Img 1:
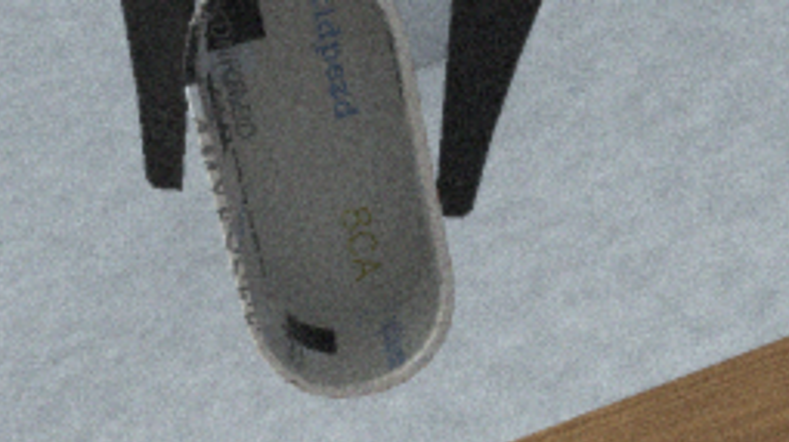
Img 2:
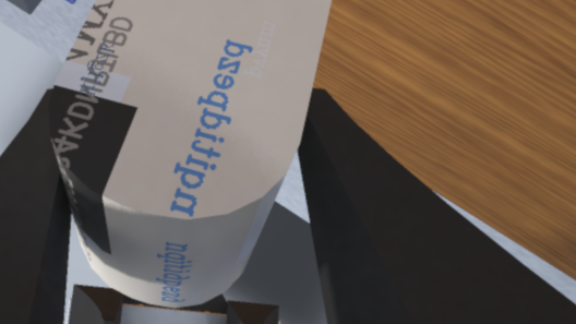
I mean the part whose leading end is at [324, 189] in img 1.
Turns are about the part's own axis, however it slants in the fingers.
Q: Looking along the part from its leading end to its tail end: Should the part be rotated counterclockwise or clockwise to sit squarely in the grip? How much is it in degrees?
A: Clockwise, 19 degrees
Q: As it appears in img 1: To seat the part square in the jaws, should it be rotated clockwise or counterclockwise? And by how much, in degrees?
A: Clockwise, 19 degrees
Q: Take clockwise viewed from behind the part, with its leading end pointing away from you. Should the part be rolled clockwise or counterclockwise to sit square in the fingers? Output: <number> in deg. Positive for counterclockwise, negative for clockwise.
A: 19
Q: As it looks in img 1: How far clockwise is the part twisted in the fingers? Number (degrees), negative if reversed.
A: -19
